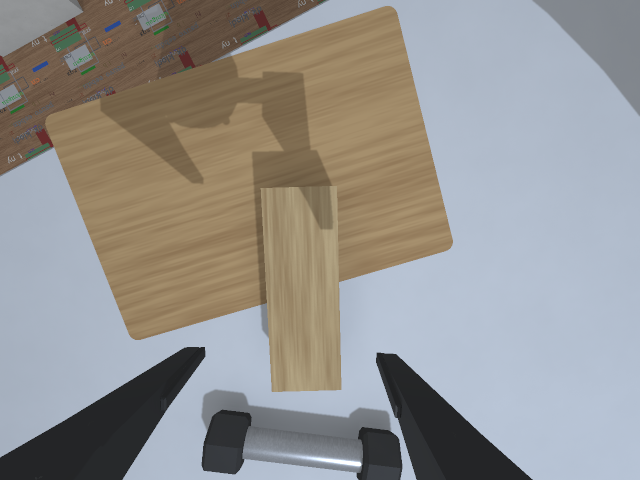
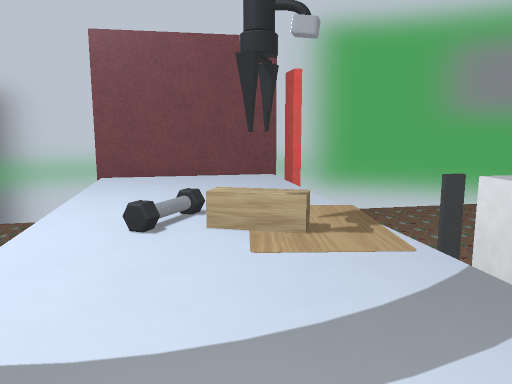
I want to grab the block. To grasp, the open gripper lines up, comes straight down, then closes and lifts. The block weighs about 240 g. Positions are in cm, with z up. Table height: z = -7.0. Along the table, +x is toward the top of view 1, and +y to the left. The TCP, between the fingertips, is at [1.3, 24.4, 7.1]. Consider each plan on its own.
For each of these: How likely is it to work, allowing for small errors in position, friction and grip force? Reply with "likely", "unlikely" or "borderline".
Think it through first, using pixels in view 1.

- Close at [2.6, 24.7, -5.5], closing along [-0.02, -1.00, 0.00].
Open fingertips: [257, 262] and [345, 264]
Their height above the table: 1.5 cm
Way in: clear.
The fingers overlap it by 3.9 cm from their tips.
Width at the pads: 5.0 cm
Once gripped, the pads press on it head-on.
Weight: about 240 g
Center of mass: [304, 283], 1.3 cm horizontally from the middle of where it's gripped
The pads can hold that.
Answer: likely

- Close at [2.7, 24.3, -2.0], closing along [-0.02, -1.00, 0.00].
Open fingertips: [252, 271] and [354, 273]
Their height above the table: 5.0 cm
Way in: clear.
The fingers overlap it by 0.4 cm from their tips.
Width at the pads: 5.0 cm
Once gripped, the pads press on it head-on.
Weight: about 240 g
Center of mass: [304, 283], 1.4 cm horizontally from the middle of where it's gripped
The pads can hold that.
Answer: likely

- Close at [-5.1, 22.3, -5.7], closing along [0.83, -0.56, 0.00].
Open fingertips: [307, 382] and [354, 317]
Their height above the table: 1.3 cm
Way in: clear.
The fingers overlap it by 4.1 cm from their tips.
They meet a corner or a slope.
That's too steep for friction to hold.
Answer: unlikely

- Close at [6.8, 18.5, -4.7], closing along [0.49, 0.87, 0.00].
Open fingertips: [339, 189] and [419, 235]
Their height above the table: 2.3 cm
Way in: a finger hits the block at [337, 188].
Answer: unlikely

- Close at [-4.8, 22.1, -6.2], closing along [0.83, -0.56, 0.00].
Open fingertips: [309, 376] and [356, 311]
Their height above the table: 0.8 cm
Way in: clear.
The fingers overlap it by 4.6 cm from their tips.
They meet a corner or a slope.
That's too steep for friction to hold.
Answer: unlikely

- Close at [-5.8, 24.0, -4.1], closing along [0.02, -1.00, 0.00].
Open fingertips: [265, 369] and [354, 367]
Their height above the table: 2.9 cm
Way in: clear.
The fingers overlap it by 2.5 cm from their tips.
Width at the pads: 5.0 cm
Once gripped, the pads press on it head-on.
Weight: about 240 g
Center of mass: [304, 283], 7.1 cm horizontally from the middle of where it's gripped
The pads can hold that.
Answer: likely
